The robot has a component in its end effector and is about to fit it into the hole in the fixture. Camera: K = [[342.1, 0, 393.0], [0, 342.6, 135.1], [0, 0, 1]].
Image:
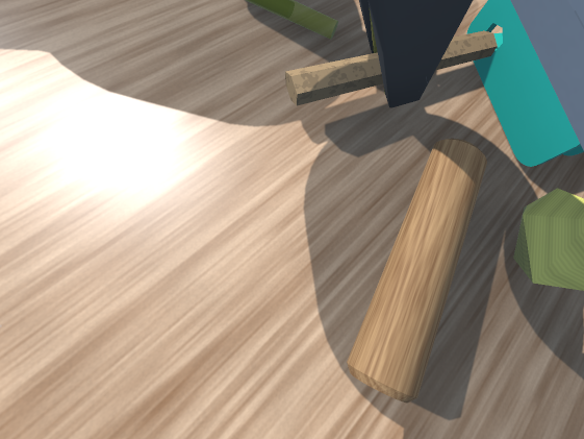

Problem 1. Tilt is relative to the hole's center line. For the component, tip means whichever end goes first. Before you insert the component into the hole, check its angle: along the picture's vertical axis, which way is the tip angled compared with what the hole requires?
Up
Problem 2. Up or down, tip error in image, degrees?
Up 6°
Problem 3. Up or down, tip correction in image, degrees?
Down 6°
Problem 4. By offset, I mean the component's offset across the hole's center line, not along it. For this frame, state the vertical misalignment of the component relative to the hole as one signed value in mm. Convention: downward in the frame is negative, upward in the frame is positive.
-2.4 mm
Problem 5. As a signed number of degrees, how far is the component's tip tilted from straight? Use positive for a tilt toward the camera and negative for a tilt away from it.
-6°
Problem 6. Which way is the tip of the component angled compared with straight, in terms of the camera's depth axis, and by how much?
Away from the camera, 6°
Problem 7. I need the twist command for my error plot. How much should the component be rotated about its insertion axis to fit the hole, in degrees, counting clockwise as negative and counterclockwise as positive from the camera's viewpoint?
-11°
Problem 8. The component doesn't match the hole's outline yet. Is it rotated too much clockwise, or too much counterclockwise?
It's rotated too much counterclockwise.
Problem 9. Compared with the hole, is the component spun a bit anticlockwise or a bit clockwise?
anticlockwise
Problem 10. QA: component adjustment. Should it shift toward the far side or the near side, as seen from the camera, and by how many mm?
Near side, 3.2 mm
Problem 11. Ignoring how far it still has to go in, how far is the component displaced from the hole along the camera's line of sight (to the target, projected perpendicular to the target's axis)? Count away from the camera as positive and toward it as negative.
+3.2 mm
